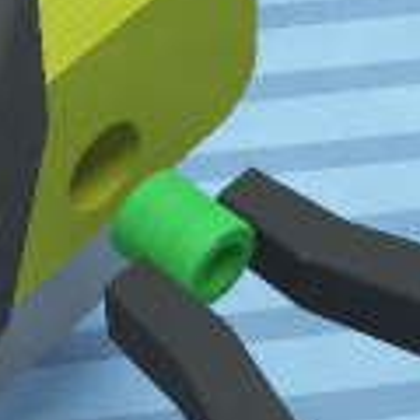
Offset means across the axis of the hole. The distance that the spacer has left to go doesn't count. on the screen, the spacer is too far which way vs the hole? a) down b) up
a

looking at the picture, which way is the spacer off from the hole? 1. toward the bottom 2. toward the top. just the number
1
